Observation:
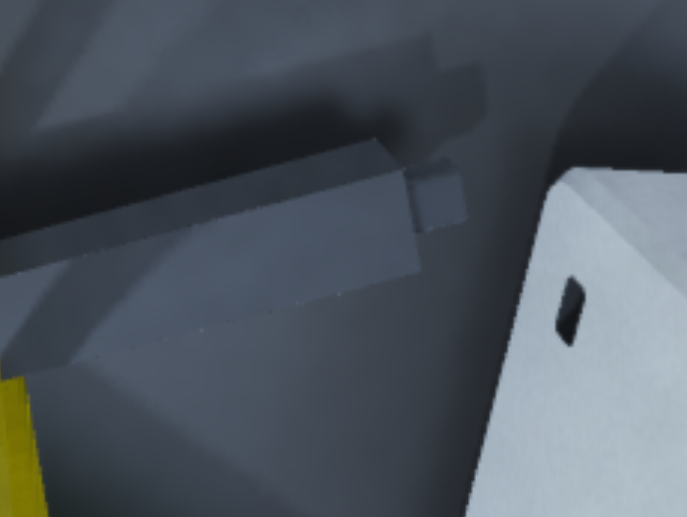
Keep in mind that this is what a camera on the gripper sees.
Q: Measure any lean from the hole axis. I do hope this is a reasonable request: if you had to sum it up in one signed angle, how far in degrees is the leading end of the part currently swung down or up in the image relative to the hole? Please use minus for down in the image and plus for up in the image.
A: +18.5°
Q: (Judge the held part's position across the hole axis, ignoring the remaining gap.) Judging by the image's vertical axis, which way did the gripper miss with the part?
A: Up
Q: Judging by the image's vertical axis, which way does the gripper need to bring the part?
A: Down
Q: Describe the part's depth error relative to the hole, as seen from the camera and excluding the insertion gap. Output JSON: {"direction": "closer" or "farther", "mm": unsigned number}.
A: {"direction": "farther", "mm": 1.3}
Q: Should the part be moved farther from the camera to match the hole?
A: No
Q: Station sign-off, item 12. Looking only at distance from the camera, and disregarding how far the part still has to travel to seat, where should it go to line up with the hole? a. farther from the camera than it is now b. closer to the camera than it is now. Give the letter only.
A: b
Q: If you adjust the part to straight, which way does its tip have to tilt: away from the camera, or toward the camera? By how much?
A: Away from the camera, 7.7 degrees
